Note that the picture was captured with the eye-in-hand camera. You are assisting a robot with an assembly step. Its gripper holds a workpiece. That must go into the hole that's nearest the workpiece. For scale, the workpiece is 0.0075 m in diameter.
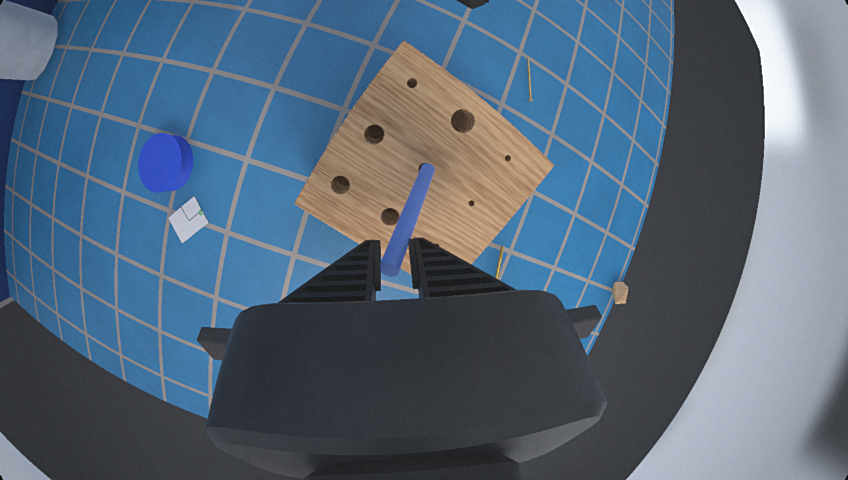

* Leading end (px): [427, 169]
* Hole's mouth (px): [425, 169]
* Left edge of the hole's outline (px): [418, 169]
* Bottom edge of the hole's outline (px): [425, 176]
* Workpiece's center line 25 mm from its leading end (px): [417, 195]
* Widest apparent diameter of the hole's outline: 14 px
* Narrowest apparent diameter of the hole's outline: 14 px
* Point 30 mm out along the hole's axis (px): [431, 183]
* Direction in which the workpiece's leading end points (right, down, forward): [0.20, -0.67, 0.71]
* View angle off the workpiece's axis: 31.7 deg
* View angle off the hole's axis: 13.4 deg
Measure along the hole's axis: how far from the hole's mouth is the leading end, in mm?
Unclear from nearly end-on: about 0 to 9 mm. A look from the side would help.
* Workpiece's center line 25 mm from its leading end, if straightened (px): [433, 180]
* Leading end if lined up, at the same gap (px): [425, 171]
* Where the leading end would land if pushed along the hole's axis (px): [427, 168]
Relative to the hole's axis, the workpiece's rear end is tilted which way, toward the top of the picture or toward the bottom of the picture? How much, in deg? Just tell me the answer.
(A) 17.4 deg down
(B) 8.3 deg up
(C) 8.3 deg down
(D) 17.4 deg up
A
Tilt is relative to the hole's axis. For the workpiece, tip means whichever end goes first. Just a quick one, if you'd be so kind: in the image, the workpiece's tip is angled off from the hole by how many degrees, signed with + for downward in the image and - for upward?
-17.4°
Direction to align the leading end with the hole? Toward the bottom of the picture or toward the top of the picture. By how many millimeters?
Down, 1 mm
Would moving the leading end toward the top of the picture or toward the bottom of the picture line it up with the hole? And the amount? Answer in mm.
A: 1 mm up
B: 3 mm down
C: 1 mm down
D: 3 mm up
C
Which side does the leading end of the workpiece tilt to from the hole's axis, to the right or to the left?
Right
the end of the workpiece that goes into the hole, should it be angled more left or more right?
left
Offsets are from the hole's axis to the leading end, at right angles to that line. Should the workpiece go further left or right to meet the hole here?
left
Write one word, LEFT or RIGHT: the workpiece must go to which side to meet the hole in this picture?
LEFT
